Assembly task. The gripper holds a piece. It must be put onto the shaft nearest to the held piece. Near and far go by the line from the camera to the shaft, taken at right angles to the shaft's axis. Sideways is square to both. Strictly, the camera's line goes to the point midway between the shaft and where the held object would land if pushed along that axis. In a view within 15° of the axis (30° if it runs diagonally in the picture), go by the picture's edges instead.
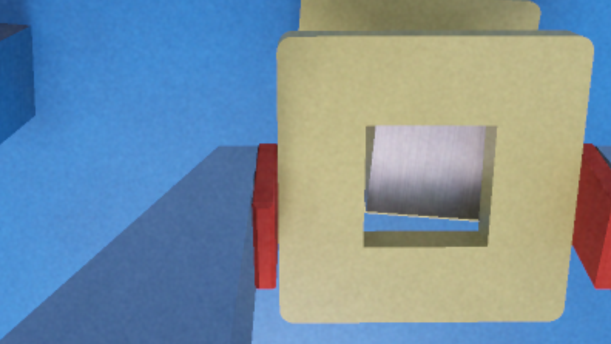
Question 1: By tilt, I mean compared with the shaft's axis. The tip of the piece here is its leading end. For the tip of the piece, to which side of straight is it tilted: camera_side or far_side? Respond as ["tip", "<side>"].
["tip", "far_side"]
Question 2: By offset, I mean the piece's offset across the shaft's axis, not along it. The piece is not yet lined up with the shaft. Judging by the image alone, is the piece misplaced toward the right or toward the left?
Toward the left
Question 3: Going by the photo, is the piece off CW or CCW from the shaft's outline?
It's off 4.6° CCW.
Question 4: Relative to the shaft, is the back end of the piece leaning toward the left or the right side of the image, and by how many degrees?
Toward the right side, 2.0 degrees
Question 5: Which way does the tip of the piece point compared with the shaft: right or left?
Left
